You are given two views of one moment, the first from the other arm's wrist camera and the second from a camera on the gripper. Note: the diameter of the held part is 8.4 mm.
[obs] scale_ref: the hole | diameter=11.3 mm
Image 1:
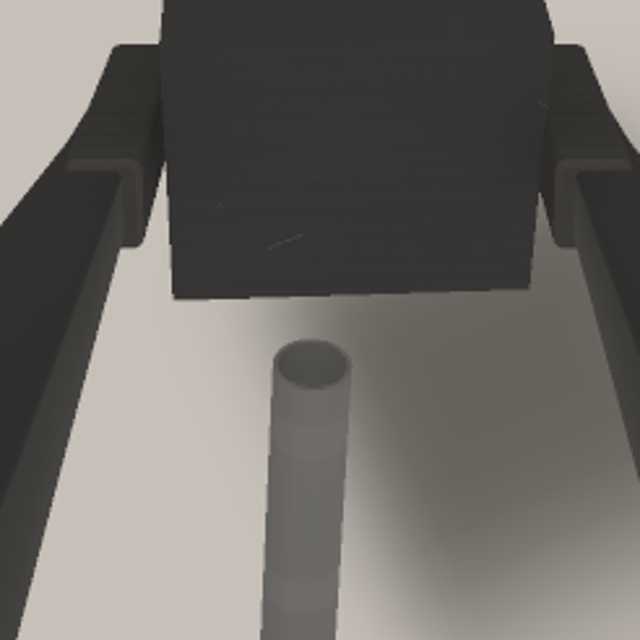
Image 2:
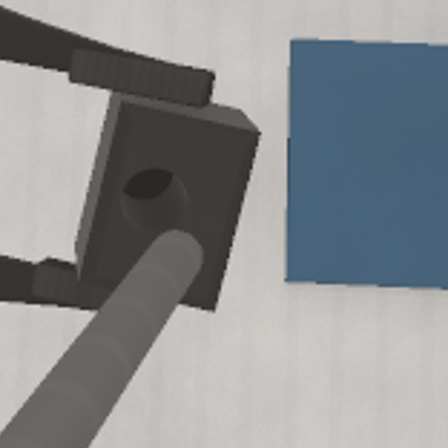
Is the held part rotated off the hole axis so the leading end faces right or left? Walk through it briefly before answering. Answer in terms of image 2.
Leading end at (176, 256)
50 mm back along its center line: (116, 340)
If it were straight, that would be at (208, 345)
The difference has a component of 91.8 px left
At about 7.86 px/mm, that's 91.8 / 7.86 = 11.7 mm
Its rear end leans asin(11.7 / 50) = 14° that way, so its leading end points right
Answer: right

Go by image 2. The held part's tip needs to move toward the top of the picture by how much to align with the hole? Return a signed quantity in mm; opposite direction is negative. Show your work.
Leading end at (176, 256), hole at (154, 201)
Gap along the axis ≈ 21.1 mm
Pushed straight in, it lands at (166, 228)
Its miss has a component of 26.9 px toward the bottom of the picture
Scale that way ≈ 5.75 px/mm
Offset = 26.9 / 5.75 = 4.7 mm
Answer: +4.7
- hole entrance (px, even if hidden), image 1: (357, 237)
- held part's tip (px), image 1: (312, 364)
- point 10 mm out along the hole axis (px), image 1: (355, 310)
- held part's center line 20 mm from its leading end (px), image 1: (304, 524)
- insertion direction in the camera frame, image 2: [0.03, -0.18, 0.98]
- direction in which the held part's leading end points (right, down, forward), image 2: [0.26, -0.17, 0.95]
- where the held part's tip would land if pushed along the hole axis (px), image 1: (313, 215)

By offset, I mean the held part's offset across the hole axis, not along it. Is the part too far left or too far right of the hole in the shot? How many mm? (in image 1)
Left, 4.3 mm

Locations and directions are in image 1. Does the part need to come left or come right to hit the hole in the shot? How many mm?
Right, 4.3 mm
